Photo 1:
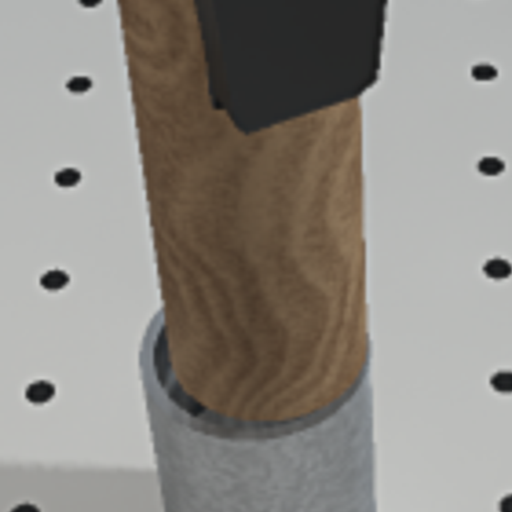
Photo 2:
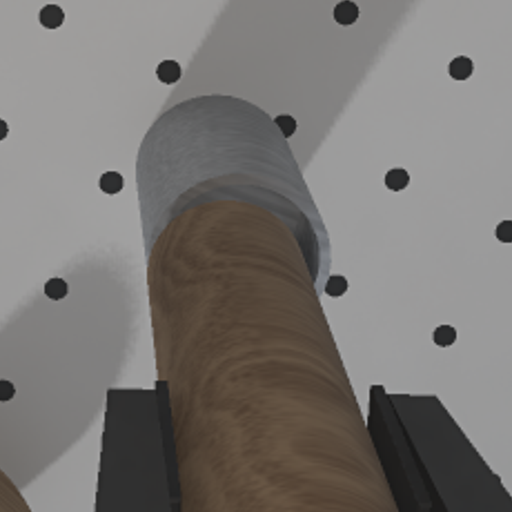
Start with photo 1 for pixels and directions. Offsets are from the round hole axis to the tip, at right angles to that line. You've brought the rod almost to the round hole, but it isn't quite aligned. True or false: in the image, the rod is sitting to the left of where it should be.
False

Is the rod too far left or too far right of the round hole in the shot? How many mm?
Right, 1 mm

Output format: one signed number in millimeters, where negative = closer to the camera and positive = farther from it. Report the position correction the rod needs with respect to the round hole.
1
